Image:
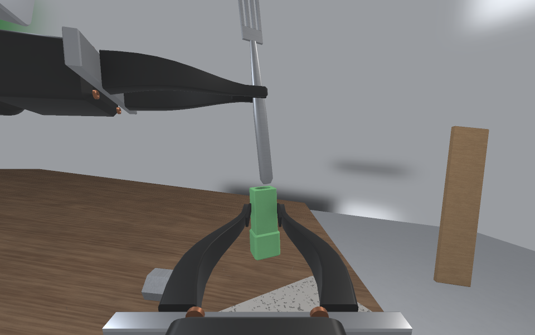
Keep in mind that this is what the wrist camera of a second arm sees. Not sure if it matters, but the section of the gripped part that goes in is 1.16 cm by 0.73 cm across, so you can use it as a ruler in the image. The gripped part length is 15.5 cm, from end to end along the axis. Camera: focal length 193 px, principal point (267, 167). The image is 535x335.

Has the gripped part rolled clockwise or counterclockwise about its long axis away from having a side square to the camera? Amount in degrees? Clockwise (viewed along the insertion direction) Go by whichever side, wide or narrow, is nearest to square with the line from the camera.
Unclear from this view: probably between 17° counterclockwise and 51° counterclockwise. A closer look or another angle would help.
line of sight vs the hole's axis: 79°
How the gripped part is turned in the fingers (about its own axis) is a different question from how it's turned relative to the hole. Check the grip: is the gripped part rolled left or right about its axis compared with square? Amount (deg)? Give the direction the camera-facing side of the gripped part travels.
Hard to tell from this view: probably between 7° left and 28° right. I'd look again from closer, or from another side.
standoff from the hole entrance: 2.9 mm
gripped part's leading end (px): (267, 183)
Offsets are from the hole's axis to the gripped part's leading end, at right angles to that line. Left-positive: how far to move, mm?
3.9 mm
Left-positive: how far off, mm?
-3.9 mm
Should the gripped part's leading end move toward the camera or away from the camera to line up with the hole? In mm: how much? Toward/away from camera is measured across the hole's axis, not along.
Can't tell exactly from this view: probably between 10.0 mm toward and 9.0 mm away. I'd look again from closer, or from another side.
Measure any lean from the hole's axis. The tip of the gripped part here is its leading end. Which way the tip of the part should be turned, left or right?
It should be turned to the left.
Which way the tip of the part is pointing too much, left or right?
It points too much to the right.
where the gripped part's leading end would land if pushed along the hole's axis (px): (267, 186)
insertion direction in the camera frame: [0.04, 1.00, 0.08]
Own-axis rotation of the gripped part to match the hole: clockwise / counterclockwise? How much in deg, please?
Hard to tell from this view: somewhere between 19° clockwise and 15° counterclockwise. A closer look or another angle would help.
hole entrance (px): (262, 187)
